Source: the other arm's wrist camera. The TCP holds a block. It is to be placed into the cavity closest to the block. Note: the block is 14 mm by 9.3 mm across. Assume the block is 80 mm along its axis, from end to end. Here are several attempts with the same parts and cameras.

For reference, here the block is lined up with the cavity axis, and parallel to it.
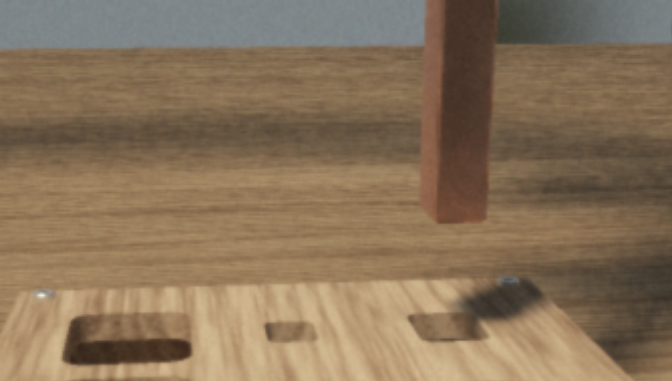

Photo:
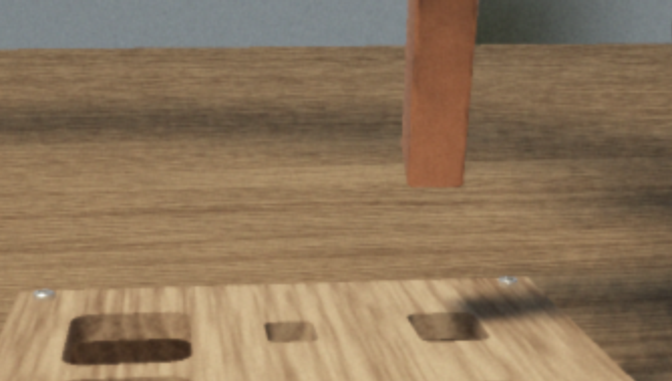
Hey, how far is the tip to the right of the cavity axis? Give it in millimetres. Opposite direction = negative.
-4

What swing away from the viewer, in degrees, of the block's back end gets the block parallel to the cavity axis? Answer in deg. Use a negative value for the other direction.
21

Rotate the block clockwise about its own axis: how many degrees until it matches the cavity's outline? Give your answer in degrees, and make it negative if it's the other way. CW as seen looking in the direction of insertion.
-5
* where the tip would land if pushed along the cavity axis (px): [426, 332]

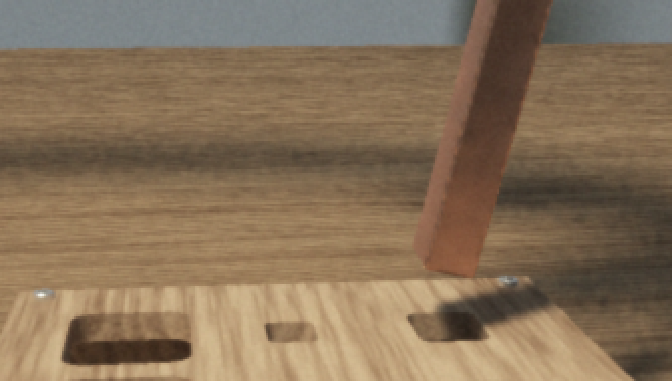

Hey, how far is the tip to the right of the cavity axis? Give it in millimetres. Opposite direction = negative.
-1

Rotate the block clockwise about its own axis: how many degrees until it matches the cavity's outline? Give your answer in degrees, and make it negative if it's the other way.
-2
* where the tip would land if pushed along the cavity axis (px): [439, 324]

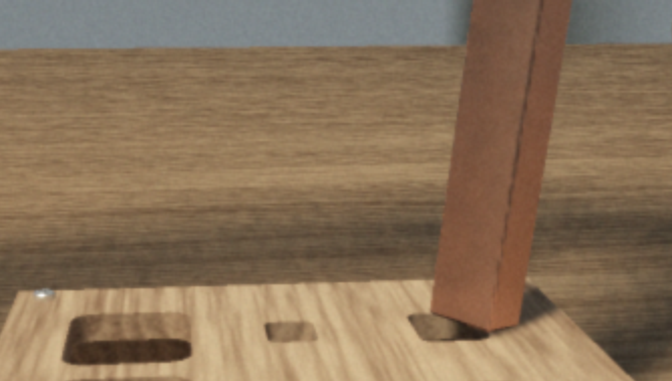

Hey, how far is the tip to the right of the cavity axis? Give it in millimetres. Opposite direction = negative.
5

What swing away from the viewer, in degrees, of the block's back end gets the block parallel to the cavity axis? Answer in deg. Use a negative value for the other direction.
-3

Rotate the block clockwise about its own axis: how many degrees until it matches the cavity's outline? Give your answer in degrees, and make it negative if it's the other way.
40
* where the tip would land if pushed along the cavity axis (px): [473, 325]

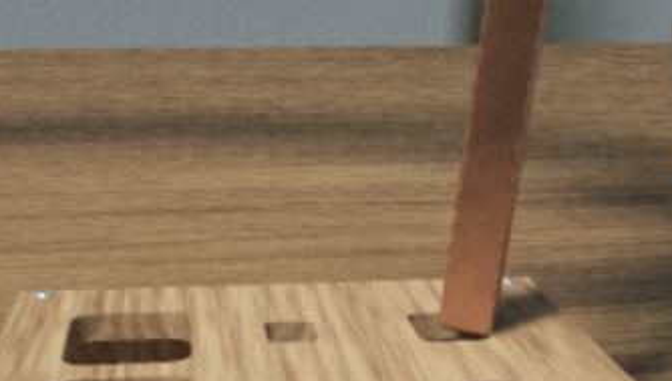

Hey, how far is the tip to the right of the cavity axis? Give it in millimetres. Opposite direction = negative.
4

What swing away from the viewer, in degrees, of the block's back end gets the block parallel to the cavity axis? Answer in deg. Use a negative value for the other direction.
3

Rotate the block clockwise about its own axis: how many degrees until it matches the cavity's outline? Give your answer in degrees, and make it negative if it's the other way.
-20
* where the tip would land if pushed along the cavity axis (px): [467, 325]

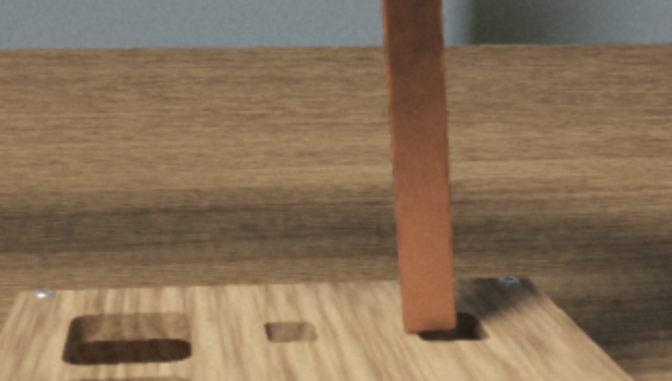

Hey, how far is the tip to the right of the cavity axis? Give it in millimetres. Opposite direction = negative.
-4

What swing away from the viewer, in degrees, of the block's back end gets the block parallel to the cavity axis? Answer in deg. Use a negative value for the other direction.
11

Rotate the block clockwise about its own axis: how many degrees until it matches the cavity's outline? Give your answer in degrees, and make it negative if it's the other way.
-9
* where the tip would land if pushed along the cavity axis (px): [427, 324]
